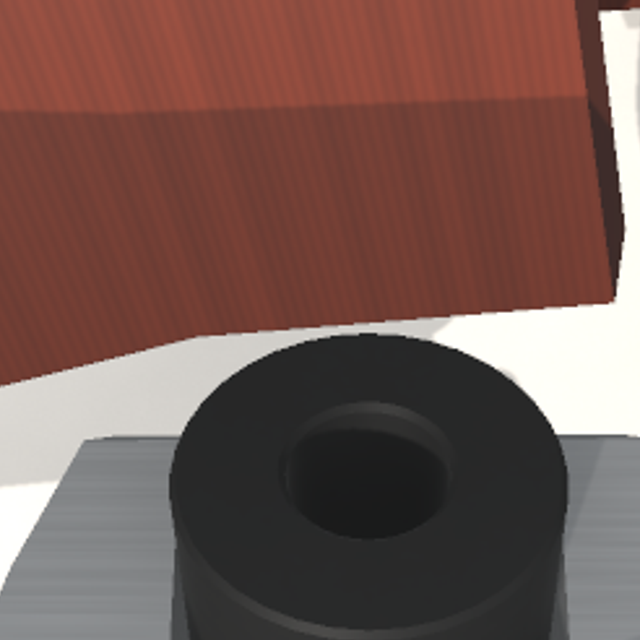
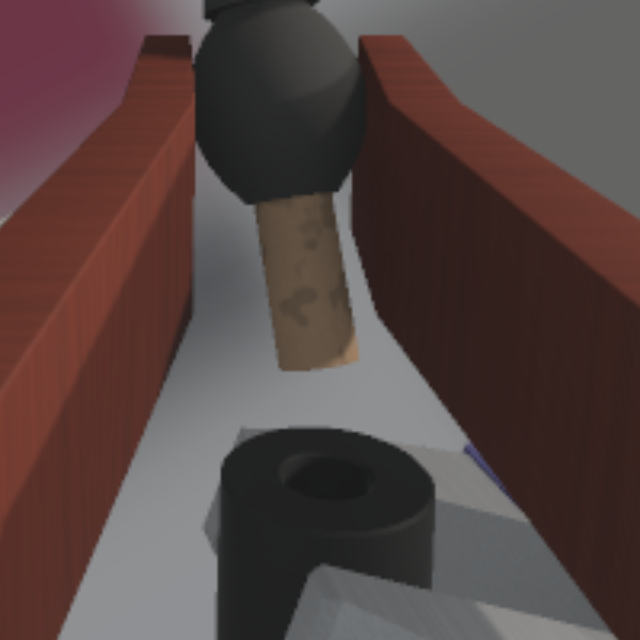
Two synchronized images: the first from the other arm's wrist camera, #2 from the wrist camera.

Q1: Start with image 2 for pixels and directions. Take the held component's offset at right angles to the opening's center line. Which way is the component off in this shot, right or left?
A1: It's off to the left.

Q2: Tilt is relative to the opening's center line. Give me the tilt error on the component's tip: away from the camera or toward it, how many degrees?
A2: Toward the camera, 17°

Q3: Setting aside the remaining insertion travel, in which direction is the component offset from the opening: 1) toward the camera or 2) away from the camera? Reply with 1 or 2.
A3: 1

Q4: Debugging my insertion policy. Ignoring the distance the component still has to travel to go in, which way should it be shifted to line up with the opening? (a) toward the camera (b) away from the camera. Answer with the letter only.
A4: b

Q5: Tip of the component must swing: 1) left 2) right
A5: 1

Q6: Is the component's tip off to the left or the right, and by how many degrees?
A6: The right, 12°

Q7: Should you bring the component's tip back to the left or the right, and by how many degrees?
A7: The left, 12°
